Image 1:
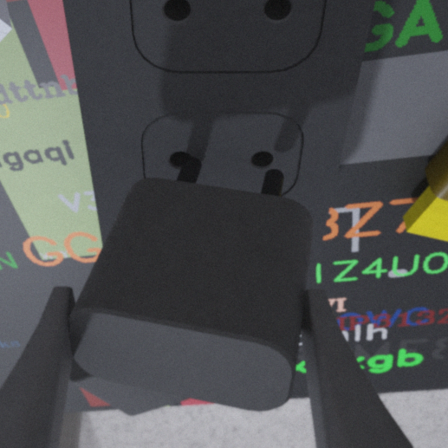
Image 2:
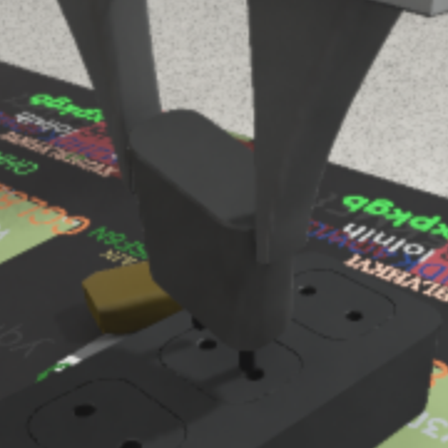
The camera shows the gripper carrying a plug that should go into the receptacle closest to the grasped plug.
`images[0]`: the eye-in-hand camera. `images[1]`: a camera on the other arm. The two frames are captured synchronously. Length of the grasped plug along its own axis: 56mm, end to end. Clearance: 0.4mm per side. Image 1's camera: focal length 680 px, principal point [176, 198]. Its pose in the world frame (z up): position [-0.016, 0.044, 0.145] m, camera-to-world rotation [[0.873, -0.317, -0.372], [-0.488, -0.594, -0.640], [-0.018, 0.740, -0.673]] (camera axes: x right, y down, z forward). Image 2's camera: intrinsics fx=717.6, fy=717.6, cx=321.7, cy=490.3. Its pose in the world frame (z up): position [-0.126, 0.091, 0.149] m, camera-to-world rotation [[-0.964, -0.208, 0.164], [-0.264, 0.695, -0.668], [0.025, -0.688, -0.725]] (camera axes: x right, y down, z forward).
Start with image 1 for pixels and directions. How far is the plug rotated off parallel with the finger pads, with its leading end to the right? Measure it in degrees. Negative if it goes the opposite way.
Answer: +12.3

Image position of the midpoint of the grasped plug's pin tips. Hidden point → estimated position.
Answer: [233, 169]

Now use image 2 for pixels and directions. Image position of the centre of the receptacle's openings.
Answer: [230, 358]

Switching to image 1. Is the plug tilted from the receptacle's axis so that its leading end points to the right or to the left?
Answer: Right

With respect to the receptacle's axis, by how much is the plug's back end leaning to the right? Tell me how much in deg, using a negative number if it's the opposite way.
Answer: -11.6

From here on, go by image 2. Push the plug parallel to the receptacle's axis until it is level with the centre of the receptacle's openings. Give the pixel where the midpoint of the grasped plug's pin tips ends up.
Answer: [224, 353]

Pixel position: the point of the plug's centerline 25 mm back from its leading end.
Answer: [218, 277]

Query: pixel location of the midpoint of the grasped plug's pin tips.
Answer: [223, 345]

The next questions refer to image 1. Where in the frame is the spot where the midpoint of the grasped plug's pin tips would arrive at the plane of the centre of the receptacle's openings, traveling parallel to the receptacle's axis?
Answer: [233, 161]

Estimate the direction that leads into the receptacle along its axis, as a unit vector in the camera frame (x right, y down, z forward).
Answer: [0.02, -0.74, 0.67]

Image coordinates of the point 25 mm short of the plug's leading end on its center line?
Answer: [212, 240]

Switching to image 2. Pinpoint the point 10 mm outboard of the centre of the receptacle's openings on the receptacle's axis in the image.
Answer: [227, 326]

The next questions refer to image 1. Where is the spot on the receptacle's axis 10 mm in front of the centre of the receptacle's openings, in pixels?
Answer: [222, 191]

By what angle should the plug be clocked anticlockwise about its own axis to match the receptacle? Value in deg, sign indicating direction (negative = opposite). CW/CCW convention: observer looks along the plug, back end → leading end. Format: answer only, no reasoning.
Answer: +0.7

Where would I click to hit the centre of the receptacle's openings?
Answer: [221, 160]

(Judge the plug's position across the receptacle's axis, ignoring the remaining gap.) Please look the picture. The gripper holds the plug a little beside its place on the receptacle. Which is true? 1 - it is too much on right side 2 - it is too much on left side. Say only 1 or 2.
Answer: 1

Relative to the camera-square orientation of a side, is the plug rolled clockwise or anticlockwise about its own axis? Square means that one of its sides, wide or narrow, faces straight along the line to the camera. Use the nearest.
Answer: Anticlockwise

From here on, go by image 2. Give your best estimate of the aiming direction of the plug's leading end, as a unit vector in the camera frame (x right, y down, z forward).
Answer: [-0.07, 0.48, 0.87]

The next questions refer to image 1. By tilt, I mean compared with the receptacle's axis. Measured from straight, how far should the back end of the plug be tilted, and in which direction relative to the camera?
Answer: 9.7°, away from the camera

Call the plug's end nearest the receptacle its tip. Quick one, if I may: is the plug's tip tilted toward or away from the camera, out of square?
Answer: Away

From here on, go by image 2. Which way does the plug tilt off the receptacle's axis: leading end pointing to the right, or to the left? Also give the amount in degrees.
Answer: 0.8° left
